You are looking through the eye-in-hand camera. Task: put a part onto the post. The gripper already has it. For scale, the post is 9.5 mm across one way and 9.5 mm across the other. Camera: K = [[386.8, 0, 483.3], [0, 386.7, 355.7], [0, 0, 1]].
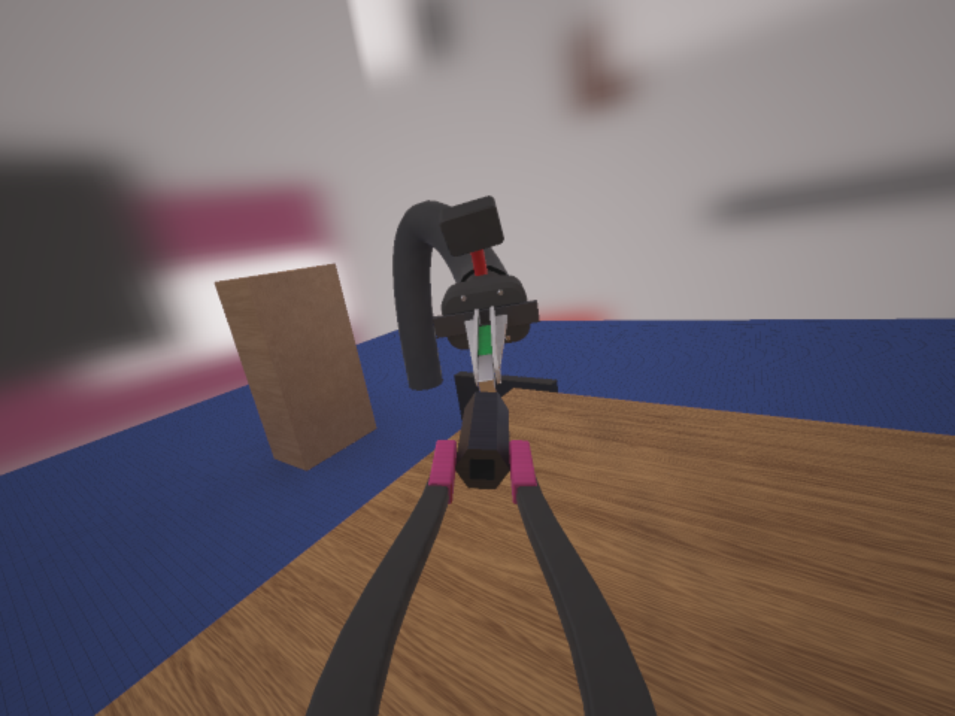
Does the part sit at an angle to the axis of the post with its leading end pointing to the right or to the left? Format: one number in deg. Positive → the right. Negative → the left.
2

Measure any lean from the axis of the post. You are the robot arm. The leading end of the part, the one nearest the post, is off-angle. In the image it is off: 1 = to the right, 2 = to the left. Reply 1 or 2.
1

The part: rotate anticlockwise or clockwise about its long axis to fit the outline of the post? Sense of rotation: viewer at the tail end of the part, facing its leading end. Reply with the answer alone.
Anticlockwise

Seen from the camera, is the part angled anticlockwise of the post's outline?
No

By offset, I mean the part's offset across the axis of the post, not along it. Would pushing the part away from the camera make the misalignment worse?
No

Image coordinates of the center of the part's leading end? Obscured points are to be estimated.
(486, 408)

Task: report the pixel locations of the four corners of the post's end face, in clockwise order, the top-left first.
(478, 382), (492, 379), (494, 392), (480, 394)

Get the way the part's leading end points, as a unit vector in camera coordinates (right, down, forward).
[0.04, -0.38, 0.92]

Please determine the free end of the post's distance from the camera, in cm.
22.4 cm
